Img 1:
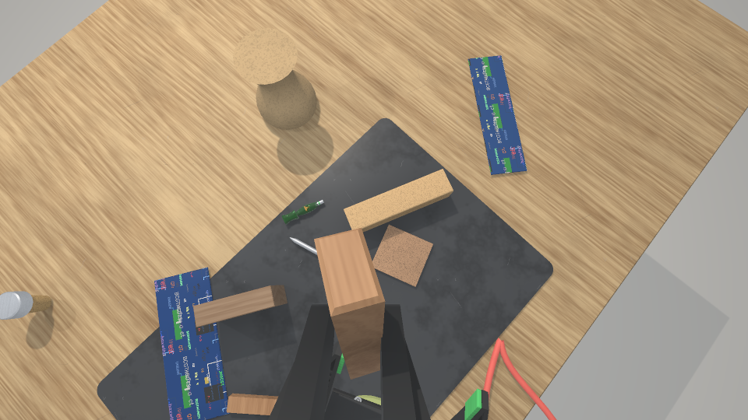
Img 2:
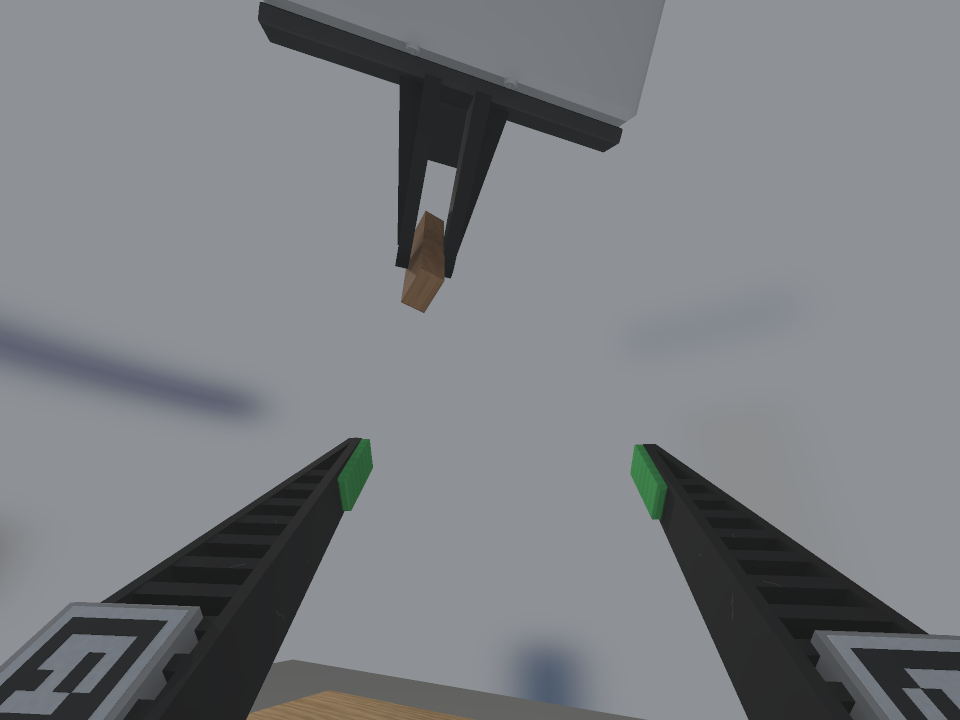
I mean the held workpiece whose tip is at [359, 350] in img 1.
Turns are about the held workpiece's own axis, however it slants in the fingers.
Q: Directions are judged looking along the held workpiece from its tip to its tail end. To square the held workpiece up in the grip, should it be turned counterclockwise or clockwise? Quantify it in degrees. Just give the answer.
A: 16° counterclockwise

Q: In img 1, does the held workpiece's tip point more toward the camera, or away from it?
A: away

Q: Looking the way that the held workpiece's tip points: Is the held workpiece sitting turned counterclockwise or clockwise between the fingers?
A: counterclockwise

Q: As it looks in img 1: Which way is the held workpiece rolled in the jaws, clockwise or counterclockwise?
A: counterclockwise
